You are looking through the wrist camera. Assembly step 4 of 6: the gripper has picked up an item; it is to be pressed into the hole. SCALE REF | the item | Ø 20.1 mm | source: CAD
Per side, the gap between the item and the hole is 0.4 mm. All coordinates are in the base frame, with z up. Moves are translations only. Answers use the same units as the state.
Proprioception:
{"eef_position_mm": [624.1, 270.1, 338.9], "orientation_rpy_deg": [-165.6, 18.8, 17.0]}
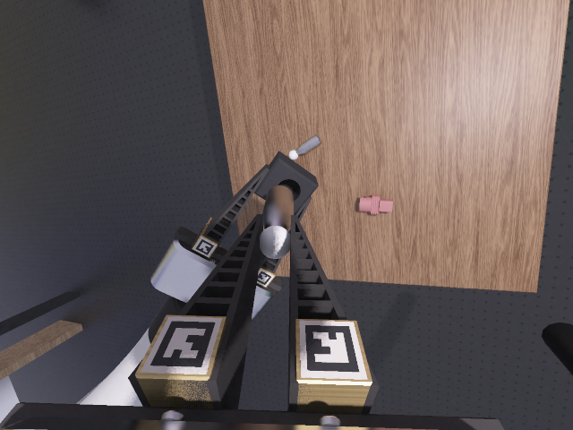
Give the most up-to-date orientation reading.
[-165.6, 18.8, 17.0]
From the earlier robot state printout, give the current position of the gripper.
[624.1, 270.1, 338.9]
